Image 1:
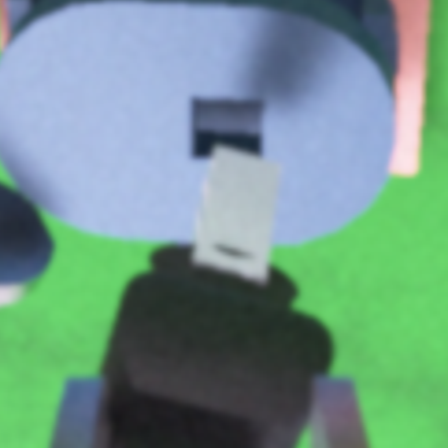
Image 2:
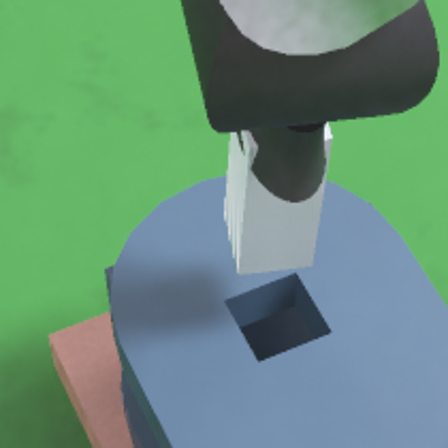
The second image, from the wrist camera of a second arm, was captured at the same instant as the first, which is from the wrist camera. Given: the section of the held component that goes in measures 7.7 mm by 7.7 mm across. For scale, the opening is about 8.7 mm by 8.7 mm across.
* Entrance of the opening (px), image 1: [226, 129]
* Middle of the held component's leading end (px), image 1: [240, 179]
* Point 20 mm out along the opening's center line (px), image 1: [209, 227]
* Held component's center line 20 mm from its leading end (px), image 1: [220, 295]
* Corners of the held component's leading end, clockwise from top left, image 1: [216, 144], [281, 162], [264, 212], [199, 195]
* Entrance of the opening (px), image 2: [277, 316]
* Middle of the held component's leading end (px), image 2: [267, 242]
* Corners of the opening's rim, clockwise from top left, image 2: [223, 300], [296, 272], [332, 332], [258, 362]
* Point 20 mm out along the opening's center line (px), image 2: [280, 201]
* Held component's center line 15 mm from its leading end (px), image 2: [278, 146]
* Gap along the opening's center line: 10.3 mm
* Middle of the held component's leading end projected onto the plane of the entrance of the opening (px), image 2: [266, 299]
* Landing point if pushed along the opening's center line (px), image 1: [248, 130]
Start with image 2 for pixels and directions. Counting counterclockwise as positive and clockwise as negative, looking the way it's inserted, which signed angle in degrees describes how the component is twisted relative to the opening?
-15°
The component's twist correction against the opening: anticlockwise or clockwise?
The twist correction is anticlockwise.
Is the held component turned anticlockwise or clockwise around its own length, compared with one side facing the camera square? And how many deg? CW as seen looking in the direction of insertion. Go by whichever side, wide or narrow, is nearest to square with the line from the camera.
16° anticlockwise
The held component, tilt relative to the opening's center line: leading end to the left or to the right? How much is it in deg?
4° left
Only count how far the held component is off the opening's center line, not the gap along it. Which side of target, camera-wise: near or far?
Far.
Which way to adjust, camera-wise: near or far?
Near.
